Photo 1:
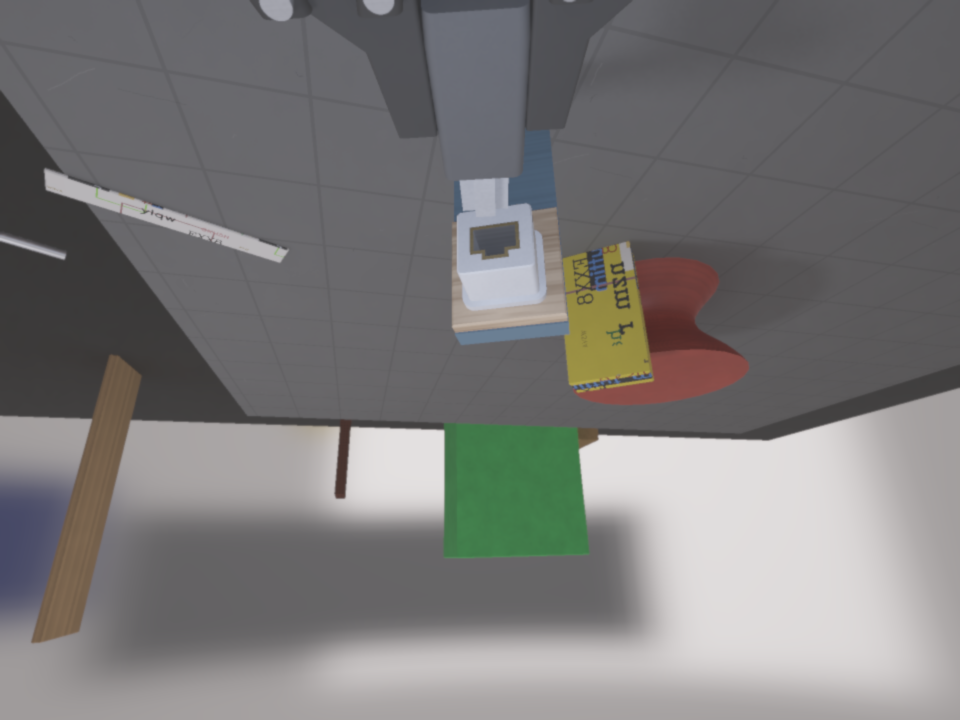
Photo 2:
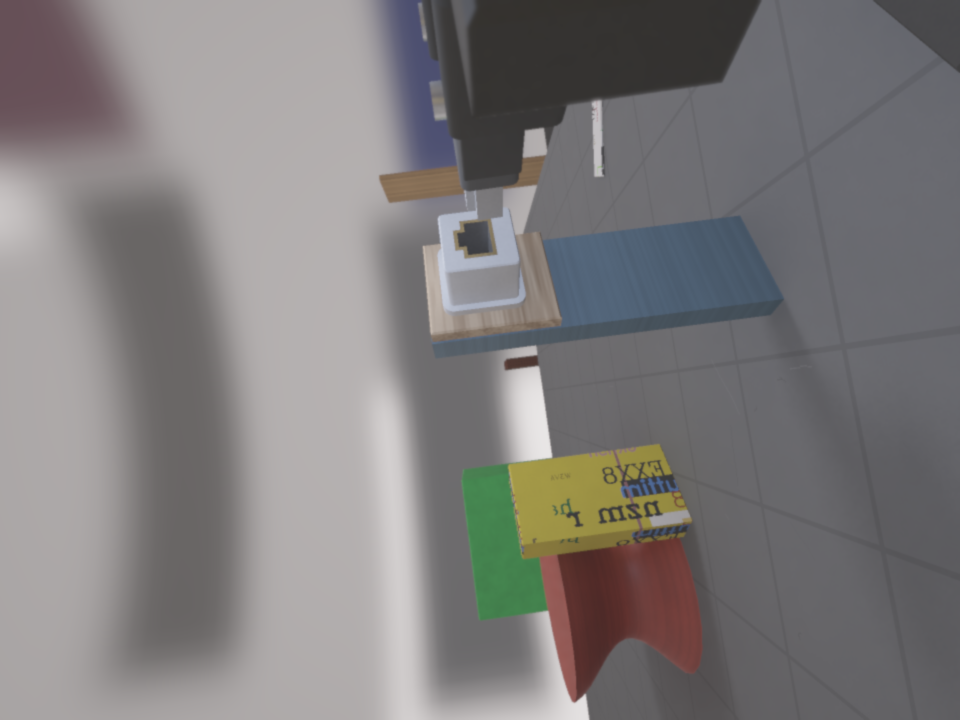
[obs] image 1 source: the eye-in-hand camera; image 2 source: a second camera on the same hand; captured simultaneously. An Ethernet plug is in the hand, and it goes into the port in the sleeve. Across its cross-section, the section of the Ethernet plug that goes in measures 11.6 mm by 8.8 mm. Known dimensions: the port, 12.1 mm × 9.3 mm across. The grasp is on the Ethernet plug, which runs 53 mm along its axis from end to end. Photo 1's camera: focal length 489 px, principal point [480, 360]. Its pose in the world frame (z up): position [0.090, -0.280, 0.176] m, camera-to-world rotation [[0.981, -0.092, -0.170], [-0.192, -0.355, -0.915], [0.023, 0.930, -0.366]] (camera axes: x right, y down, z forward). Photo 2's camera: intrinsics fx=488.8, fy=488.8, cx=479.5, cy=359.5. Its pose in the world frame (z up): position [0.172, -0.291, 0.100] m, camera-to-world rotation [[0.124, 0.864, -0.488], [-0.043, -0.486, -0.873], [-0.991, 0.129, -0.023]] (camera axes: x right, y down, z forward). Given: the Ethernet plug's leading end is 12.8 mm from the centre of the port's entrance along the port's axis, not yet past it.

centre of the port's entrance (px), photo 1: [494, 237]
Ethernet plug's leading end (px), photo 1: [484, 199]
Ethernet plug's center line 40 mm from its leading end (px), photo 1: [478, 58]
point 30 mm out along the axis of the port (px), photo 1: [472, 161]
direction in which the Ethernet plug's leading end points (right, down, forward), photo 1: [0.04, 0.35, 0.94]
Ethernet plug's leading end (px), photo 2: [487, 201]
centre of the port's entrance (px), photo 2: [477, 237]
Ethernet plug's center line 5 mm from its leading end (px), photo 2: [486, 188]
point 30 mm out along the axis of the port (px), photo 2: [471, 146]
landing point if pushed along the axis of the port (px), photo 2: [488, 235]
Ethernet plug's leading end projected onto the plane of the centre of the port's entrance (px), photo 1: [493, 229]
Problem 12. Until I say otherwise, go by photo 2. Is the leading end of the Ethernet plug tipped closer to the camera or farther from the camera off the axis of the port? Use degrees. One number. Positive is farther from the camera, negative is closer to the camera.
9
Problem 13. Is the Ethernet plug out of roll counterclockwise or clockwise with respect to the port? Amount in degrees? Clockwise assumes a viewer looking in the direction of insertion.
counterclockwise, 1°
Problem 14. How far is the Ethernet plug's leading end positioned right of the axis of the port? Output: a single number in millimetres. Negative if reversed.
3.0
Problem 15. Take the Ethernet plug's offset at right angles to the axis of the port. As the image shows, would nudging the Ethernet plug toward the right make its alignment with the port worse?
Yes
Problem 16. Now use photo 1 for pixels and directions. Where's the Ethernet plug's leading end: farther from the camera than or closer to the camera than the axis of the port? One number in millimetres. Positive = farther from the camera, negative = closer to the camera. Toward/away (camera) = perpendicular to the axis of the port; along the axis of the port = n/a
3.0
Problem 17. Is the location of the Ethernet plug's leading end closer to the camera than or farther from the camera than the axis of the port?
farther
